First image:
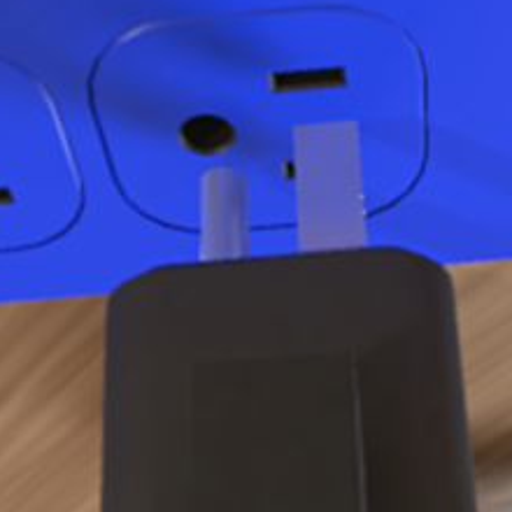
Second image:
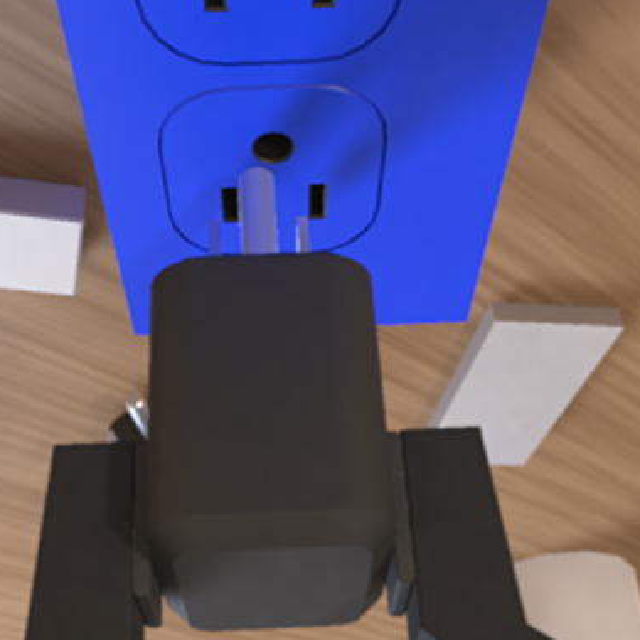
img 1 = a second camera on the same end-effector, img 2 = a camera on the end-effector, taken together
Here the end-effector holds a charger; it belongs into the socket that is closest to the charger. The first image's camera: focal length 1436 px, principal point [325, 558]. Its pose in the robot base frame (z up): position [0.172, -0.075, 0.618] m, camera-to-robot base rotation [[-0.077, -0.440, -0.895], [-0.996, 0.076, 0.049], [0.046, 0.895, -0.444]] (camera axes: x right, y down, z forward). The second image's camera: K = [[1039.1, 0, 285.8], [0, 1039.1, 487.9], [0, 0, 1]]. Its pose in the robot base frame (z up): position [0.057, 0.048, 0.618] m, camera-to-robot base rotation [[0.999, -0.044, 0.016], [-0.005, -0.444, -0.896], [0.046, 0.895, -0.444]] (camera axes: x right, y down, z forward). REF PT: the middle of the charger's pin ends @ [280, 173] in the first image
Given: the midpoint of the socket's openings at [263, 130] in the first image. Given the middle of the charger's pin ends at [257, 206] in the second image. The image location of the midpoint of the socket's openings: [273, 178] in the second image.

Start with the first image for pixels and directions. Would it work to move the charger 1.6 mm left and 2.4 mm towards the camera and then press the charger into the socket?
Yes. It's already straight, so go ahead.
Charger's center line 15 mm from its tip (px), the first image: [285, 292]
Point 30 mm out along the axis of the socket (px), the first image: [272, 374]
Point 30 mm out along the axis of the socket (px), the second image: [283, 355]
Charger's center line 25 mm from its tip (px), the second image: [264, 354]
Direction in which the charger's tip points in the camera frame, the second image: [-0.05, -0.89, 0.44]
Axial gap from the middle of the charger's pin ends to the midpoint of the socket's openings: 3.8 mm
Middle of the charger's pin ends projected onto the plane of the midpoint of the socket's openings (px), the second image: [256, 186]
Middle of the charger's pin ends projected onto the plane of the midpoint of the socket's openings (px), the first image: [279, 145]
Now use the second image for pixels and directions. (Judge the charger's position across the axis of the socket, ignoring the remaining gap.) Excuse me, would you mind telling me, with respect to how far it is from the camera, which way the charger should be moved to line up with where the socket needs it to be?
Nearer the camera
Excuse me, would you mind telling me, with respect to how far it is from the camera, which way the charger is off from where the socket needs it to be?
Too far from the camera
